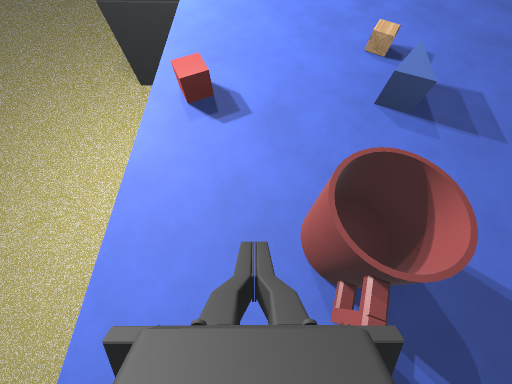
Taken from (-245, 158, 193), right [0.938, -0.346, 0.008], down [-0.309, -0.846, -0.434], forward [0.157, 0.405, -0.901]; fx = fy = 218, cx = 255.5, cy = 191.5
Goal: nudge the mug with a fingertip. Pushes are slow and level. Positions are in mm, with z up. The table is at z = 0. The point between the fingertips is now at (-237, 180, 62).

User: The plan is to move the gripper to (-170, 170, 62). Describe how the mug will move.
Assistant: It slides along with almost no turn.

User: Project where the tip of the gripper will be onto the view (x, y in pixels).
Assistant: (361, 230)

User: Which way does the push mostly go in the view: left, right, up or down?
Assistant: right

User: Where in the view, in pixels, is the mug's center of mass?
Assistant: (361, 236)

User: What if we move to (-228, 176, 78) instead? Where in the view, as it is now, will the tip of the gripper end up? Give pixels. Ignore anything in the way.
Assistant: (273, 250)

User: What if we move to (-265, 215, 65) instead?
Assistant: (194, 214)

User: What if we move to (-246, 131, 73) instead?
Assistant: (274, 361)

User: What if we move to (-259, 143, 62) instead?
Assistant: (239, 338)
